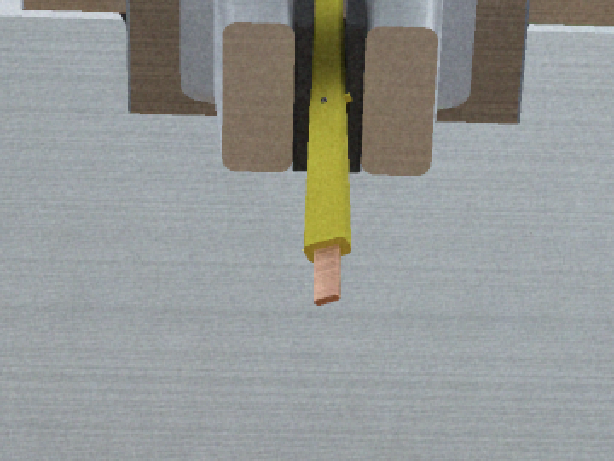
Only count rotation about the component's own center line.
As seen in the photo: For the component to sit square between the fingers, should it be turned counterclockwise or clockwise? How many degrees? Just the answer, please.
clockwise, 23.2°

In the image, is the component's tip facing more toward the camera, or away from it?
toward

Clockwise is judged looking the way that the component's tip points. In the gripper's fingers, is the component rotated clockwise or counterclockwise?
clockwise

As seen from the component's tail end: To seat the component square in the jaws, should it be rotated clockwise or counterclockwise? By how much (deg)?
counterclockwise, 23.2°
